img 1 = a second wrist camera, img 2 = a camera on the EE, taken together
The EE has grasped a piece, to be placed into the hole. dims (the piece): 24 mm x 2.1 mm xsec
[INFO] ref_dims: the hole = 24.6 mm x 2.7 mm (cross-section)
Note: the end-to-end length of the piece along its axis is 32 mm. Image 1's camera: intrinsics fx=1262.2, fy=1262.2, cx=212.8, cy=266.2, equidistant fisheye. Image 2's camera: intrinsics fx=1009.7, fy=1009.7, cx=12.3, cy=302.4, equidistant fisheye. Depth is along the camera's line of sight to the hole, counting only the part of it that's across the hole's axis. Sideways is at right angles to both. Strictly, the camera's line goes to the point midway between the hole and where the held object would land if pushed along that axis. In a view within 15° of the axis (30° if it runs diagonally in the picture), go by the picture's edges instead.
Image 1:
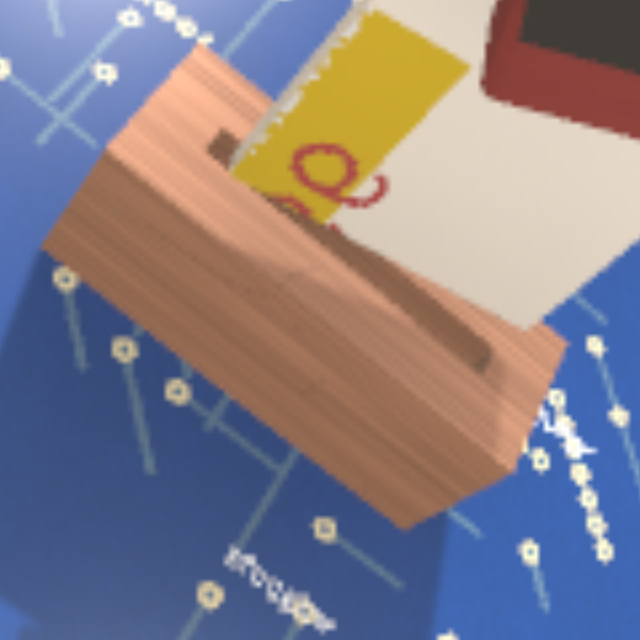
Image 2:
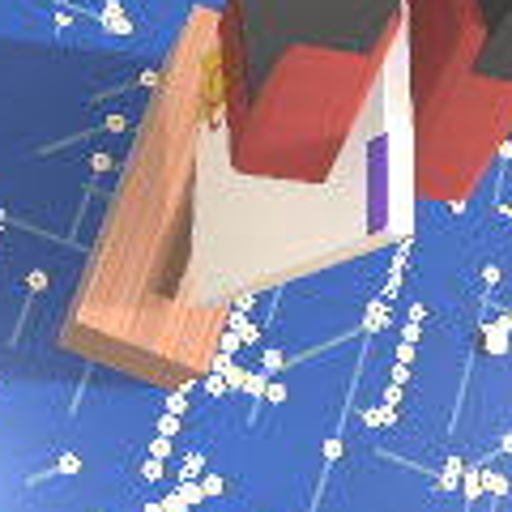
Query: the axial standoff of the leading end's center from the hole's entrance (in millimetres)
2.4

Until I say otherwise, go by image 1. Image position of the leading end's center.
(384, 246)

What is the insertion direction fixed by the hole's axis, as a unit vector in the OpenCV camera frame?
[-0.42, 0.44, 0.79]

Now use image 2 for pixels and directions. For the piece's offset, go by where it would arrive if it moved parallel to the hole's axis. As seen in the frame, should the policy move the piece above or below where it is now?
Above

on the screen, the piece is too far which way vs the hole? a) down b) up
a

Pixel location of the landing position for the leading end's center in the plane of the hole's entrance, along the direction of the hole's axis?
(198, 187)

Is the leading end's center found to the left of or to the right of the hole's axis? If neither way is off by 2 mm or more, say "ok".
ok

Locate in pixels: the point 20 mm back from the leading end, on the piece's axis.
(310, 109)

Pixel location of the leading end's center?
(205, 179)

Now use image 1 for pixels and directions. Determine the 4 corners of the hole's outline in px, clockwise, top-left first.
(222, 127), (495, 348), (482, 375), (204, 150)

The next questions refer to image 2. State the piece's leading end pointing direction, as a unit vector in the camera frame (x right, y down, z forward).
[-0.22, 0.15, 0.96]

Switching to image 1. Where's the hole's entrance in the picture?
(354, 252)

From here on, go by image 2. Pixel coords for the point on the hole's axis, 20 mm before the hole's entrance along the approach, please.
(271, 95)

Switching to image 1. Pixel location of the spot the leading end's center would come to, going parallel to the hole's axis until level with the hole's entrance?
(366, 262)

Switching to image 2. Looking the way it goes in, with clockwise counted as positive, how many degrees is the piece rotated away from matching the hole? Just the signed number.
-16

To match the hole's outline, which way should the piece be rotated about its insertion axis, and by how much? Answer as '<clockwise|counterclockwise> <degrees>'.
clockwise 16

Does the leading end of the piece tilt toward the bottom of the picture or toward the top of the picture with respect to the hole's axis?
up

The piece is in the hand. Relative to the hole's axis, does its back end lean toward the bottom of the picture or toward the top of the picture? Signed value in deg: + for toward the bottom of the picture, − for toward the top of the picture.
2

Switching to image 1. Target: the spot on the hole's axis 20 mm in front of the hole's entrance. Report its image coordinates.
(528, 92)

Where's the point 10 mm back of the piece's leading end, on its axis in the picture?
(474, 159)

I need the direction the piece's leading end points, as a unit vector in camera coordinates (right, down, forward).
[-0.47, 0.53, 0.70]

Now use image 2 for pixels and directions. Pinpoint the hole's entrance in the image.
(202, 177)

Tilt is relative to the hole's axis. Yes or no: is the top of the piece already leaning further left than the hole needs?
no

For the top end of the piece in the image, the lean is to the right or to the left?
right

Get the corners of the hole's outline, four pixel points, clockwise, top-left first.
(227, 64), (252, 75), (174, 301), (146, 290)

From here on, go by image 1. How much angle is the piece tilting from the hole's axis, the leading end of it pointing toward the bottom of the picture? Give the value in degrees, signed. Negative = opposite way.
2

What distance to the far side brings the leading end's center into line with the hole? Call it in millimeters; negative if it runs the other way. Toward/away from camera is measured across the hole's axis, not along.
-0.2
